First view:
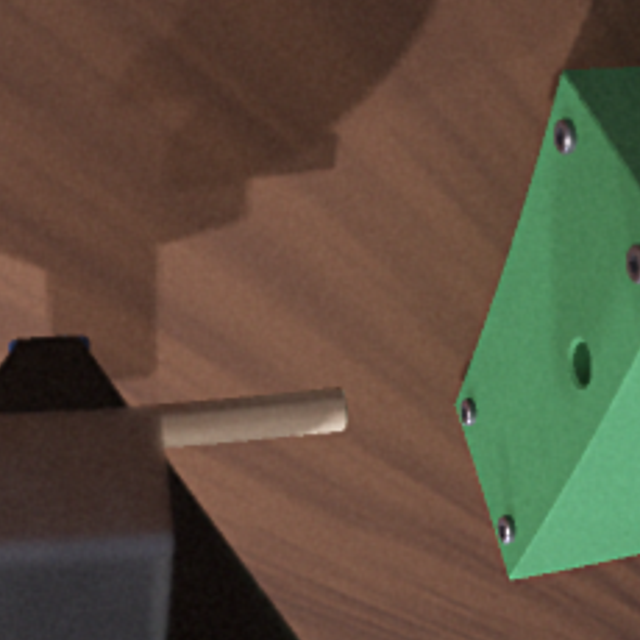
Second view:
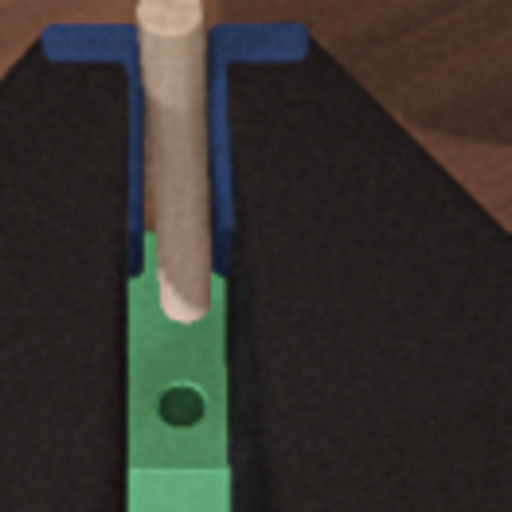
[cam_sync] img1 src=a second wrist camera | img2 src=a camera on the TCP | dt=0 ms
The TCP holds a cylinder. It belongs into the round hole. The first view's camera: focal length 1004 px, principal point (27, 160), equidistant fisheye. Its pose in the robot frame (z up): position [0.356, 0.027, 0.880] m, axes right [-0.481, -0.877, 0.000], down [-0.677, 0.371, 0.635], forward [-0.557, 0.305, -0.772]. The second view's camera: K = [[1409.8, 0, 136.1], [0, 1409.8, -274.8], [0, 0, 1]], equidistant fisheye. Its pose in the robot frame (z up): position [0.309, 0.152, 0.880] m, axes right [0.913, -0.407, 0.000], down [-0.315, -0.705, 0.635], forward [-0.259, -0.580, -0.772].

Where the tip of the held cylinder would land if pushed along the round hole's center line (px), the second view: (178, 418)
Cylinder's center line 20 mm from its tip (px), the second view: (180, 189)
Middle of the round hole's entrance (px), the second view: (182, 404)
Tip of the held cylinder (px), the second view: (186, 301)
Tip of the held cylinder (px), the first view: (343, 408)
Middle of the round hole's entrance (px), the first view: (579, 363)
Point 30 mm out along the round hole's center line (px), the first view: (340, 393)
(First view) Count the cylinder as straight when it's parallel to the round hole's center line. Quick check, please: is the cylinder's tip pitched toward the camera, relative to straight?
Yes
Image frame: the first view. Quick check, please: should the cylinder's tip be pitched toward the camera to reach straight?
No
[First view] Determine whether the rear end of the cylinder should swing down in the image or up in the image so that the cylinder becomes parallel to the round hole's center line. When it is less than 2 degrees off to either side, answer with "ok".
ok
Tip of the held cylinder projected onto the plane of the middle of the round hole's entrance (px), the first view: (583, 378)
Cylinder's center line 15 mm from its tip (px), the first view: (208, 421)
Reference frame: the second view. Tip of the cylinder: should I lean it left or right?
Left.
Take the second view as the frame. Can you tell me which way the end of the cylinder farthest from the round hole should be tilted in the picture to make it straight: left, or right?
Right
